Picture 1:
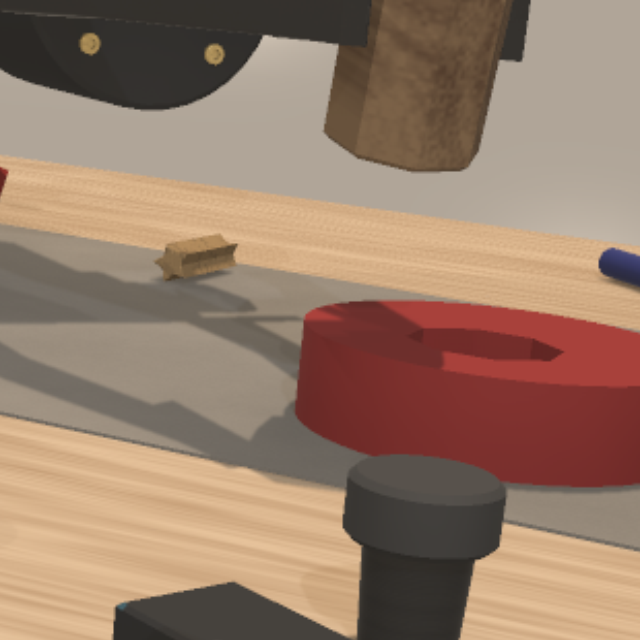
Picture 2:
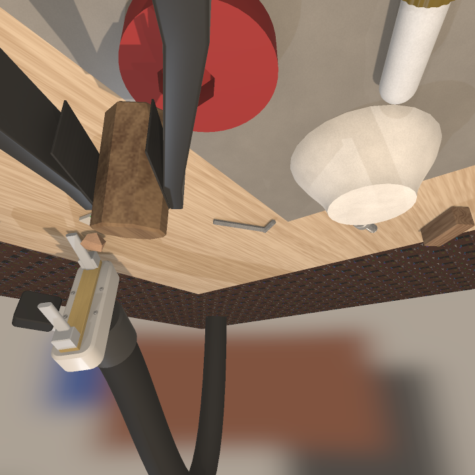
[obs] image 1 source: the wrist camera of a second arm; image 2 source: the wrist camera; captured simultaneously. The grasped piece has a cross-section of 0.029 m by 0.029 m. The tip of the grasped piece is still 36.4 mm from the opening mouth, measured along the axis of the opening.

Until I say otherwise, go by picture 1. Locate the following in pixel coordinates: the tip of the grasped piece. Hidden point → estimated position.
[400, 146]

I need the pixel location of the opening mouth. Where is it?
[485, 343]

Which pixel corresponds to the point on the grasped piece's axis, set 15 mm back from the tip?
[415, 72]

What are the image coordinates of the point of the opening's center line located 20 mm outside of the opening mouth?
[498, 244]

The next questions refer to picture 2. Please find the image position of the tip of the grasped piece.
[142, 118]

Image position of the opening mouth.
[186, 85]

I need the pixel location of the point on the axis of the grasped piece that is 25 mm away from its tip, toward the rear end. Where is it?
[136, 170]

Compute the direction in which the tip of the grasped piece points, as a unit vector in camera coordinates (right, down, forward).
[0.06, -0.98, 0.18]

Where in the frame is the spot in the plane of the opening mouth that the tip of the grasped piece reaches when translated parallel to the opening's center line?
[150, 61]

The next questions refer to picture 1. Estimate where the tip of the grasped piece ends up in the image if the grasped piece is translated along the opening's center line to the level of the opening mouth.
[379, 329]

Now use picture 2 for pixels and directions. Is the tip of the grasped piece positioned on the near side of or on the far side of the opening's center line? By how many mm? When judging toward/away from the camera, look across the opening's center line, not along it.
9 mm to the near side

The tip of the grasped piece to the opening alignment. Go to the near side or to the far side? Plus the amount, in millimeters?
9 mm to the far side

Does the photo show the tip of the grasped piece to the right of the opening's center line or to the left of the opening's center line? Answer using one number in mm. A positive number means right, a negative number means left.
-19

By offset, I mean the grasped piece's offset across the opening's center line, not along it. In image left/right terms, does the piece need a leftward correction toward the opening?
No

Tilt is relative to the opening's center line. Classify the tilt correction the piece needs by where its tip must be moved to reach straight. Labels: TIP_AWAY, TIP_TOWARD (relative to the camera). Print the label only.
TIP_AWAY

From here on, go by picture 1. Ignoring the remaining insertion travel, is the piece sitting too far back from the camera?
Yes.

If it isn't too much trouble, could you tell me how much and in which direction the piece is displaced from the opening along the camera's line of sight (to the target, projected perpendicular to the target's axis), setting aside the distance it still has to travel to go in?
2 mm away from the camera
